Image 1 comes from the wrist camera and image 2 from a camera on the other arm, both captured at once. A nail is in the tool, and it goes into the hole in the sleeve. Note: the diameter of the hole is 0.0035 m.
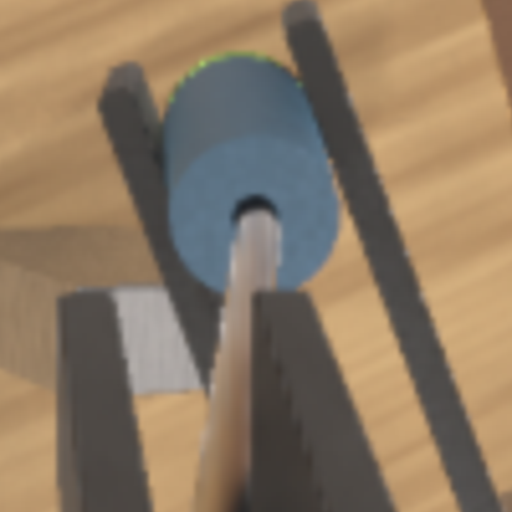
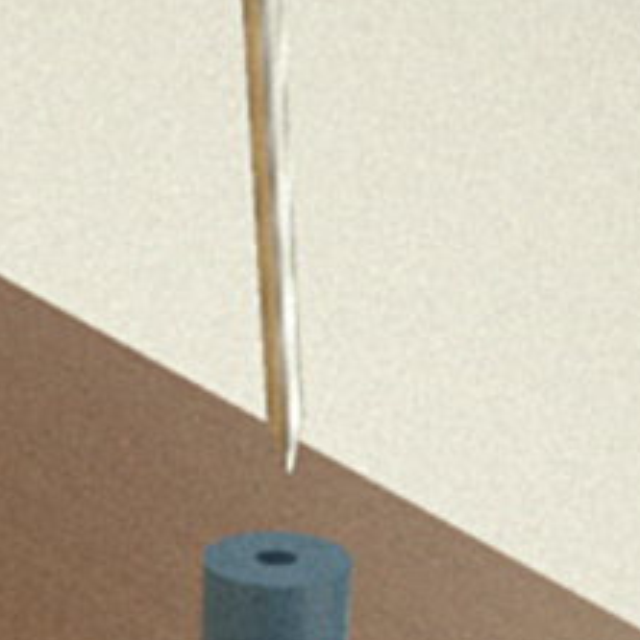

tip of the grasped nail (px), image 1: (261, 213)
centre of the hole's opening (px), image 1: (255, 218)
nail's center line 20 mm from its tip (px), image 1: (248, 307)
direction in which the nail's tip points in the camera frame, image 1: [0.13, -0.27, 0.95]
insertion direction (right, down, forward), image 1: [0.04, -0.27, 0.96]
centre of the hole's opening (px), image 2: (276, 557)
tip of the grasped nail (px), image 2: (287, 470)
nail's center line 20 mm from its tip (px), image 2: (274, 220)
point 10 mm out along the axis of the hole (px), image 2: (280, 439)
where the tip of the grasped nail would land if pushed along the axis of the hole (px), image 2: (284, 547)
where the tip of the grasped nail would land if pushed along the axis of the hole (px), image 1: (256, 186)

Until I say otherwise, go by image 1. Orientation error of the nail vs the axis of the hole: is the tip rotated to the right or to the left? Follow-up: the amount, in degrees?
5° right

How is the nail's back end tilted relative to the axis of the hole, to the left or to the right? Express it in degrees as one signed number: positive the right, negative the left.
-5

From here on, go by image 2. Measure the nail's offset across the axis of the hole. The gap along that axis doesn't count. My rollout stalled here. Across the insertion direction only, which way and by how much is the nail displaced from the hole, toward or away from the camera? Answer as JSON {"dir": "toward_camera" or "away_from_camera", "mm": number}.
{"dir": "away_from_camera", "mm": 2.3}

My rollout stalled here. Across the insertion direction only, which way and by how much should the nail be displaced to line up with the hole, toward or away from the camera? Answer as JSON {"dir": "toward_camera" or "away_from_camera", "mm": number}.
{"dir": "toward_camera", "mm": 2.3}
